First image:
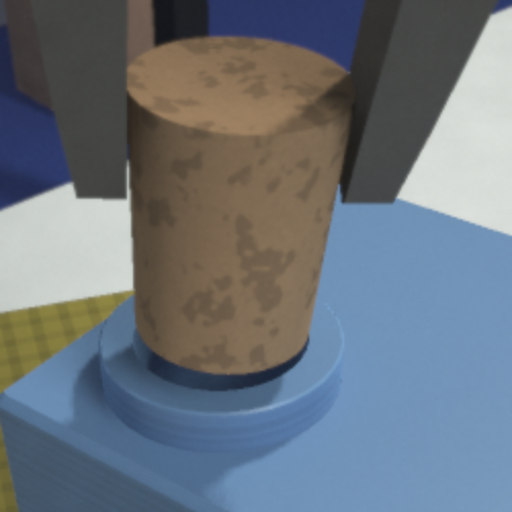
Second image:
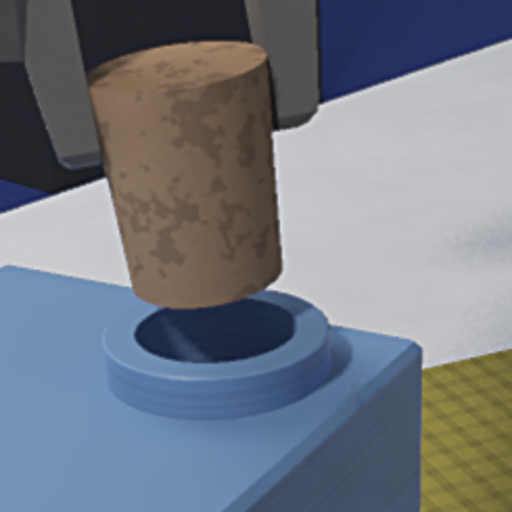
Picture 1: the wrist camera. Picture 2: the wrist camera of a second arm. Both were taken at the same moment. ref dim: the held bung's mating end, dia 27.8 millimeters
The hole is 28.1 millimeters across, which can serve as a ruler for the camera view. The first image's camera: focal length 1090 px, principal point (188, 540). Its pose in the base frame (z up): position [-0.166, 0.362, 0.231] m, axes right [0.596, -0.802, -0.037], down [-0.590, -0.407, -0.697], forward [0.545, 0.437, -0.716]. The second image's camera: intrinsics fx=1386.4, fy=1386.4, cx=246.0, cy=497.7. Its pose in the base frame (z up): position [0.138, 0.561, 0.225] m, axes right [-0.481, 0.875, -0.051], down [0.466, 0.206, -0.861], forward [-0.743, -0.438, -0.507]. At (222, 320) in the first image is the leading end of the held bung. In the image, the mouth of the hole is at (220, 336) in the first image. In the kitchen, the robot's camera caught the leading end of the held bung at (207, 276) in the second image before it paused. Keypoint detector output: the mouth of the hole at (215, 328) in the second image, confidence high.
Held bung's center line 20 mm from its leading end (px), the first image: (231, 198)
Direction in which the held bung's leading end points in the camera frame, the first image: [-0.04, 0.70, 0.72]
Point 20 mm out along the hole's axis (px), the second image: (208, 216)
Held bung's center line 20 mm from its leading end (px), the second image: (190, 163)
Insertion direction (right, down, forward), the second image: [0.05, 0.86, 0.51]
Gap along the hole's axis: 7.1 mm
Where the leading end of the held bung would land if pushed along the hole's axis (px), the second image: (210, 314)
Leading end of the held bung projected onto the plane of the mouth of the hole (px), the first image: (223, 359)
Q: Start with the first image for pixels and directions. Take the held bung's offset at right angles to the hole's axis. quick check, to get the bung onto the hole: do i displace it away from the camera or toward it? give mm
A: away from the camera, 6.2 mm
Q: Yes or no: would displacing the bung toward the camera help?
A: No
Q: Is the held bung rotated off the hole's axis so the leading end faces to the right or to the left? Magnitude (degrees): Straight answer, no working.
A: 5° left
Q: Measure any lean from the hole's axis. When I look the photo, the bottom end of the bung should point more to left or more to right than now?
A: right
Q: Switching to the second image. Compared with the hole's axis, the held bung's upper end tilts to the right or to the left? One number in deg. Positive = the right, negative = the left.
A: -5
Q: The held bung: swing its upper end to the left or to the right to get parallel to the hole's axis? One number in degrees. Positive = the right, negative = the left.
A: 5
